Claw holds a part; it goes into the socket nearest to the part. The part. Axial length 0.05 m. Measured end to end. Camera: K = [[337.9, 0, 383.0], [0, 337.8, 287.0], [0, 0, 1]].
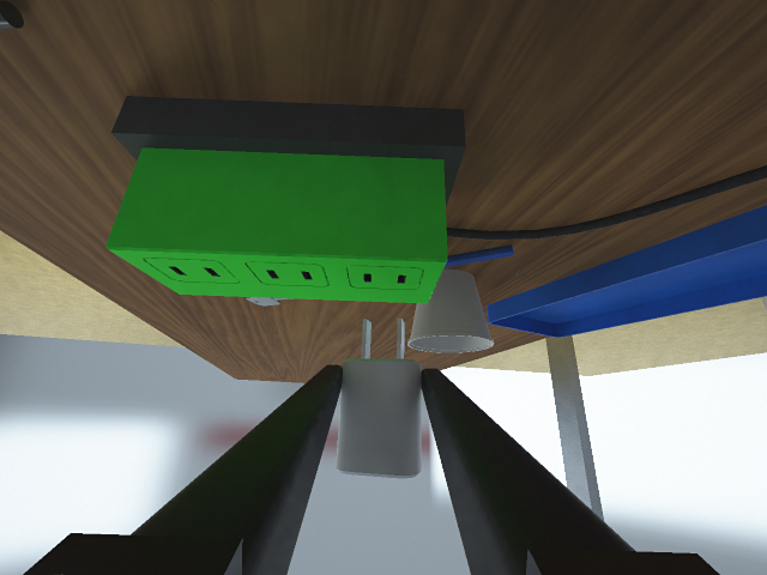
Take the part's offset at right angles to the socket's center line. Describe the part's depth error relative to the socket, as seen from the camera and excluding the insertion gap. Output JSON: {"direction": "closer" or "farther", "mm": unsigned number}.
{"direction": "farther", "mm": 4.0}
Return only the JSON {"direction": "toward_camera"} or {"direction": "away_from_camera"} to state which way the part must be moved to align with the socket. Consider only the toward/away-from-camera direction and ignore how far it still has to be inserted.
{"direction": "toward_camera"}
